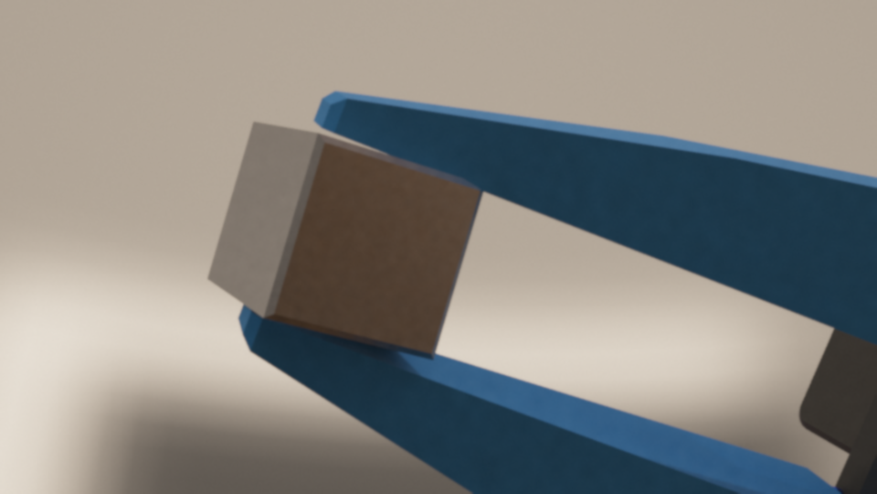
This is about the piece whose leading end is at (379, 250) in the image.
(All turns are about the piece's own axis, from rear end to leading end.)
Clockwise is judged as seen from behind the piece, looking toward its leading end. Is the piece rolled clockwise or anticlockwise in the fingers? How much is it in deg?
3° clockwise
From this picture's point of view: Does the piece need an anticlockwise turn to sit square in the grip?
No
